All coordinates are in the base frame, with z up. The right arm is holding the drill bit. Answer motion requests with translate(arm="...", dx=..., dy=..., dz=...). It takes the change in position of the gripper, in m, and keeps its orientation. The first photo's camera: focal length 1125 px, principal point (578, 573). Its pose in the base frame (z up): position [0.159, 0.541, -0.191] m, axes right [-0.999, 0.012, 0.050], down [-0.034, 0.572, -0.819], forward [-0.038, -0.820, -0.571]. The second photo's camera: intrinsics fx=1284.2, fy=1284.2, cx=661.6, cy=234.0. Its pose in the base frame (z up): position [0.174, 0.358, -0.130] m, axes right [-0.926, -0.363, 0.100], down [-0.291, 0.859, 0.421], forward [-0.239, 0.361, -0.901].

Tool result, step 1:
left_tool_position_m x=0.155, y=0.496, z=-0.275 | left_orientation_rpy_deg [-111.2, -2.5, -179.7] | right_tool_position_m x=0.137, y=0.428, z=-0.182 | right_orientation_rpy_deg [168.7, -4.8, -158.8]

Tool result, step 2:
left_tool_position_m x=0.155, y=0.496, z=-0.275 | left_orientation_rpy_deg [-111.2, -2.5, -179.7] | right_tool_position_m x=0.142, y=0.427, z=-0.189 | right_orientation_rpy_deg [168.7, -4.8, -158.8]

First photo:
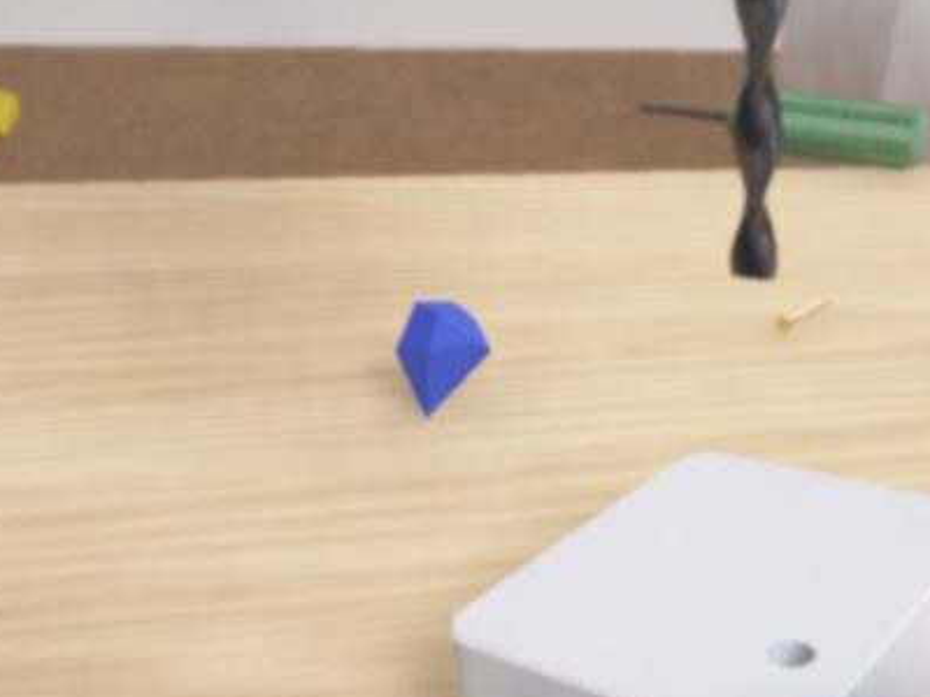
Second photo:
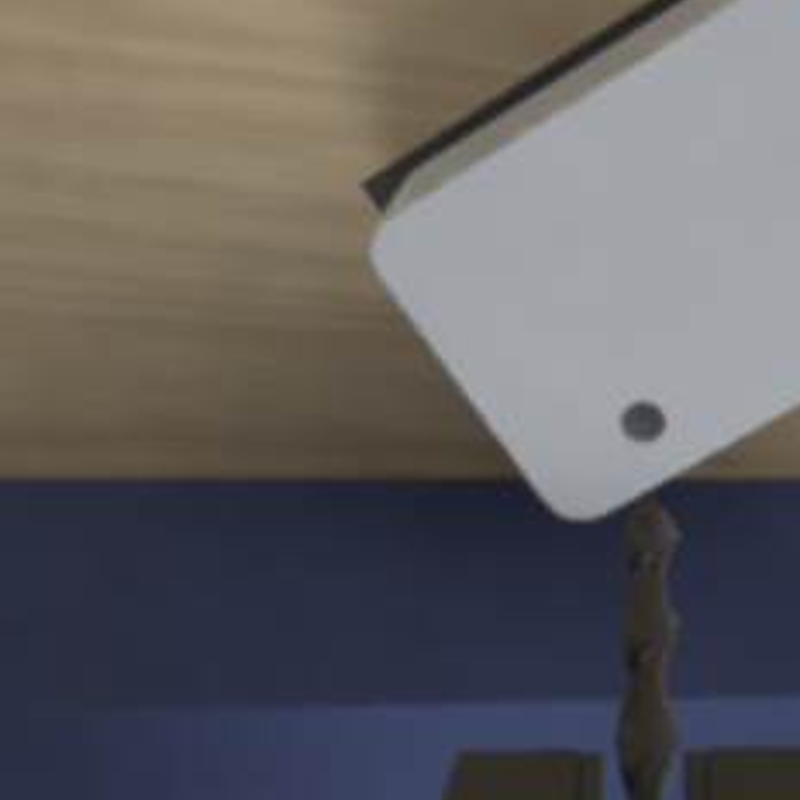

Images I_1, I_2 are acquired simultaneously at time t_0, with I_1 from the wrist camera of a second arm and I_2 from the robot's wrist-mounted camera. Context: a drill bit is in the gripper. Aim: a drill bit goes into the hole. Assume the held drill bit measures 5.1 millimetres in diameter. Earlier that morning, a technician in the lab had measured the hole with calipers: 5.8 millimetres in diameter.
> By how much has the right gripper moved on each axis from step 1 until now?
x=0.005, y=-0.001, z=-0.007
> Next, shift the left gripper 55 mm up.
translate(arm="left", dx=0.000, dy=0.000, dz=0.055)
